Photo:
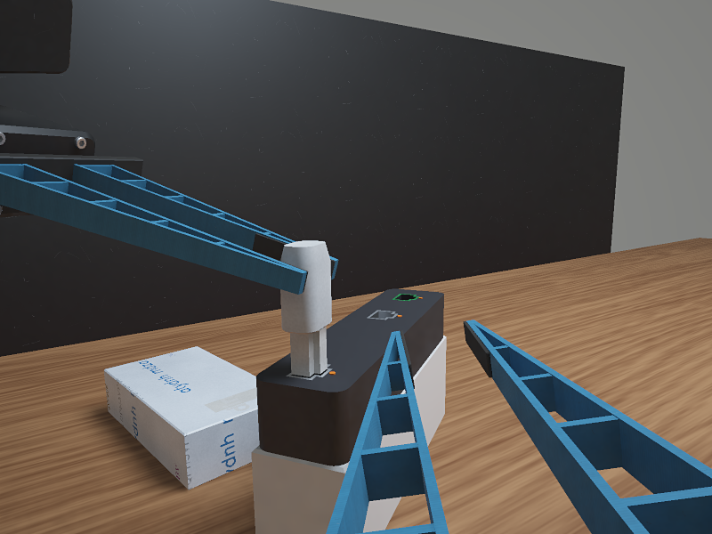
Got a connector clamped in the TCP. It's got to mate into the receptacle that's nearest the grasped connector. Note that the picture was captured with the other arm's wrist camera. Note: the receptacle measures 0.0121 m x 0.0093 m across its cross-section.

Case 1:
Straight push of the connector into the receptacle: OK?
Yes. It's lined up and straight, so push it straight in.
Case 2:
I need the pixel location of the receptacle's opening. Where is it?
[309, 370]
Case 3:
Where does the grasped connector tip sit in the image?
[308, 369]
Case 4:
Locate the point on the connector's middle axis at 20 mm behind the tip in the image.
[307, 311]
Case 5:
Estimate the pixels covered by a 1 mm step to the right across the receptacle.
3.0
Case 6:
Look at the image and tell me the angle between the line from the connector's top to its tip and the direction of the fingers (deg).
75
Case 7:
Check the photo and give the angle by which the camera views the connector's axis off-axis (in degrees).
69
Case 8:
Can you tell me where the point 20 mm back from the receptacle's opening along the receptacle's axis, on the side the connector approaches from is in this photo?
[307, 311]
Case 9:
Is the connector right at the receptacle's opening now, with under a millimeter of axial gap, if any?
yes
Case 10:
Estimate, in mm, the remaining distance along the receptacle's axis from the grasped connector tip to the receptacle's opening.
0.2 mm
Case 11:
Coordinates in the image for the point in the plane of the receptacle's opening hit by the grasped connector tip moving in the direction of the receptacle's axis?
[308, 370]
